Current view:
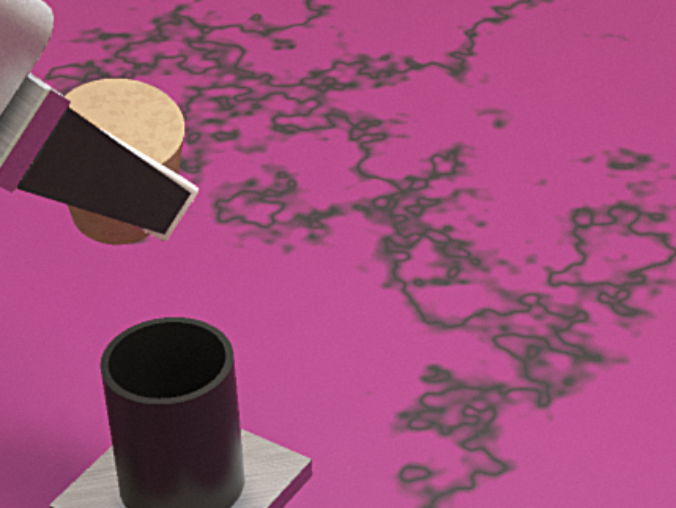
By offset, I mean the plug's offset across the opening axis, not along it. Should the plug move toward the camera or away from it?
toward

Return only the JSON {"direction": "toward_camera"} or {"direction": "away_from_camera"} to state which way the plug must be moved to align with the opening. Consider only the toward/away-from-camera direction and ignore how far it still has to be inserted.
{"direction": "toward_camera"}

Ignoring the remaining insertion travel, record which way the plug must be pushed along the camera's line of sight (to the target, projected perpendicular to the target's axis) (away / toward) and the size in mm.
Toward, 14.9 mm

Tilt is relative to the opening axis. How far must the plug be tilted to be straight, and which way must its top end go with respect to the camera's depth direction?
14 degrees, top end away from the camera

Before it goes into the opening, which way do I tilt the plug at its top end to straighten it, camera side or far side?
Far side

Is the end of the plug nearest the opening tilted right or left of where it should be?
left

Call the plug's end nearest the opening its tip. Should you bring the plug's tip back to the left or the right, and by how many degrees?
The right, 6°

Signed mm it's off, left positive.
6.7 mm
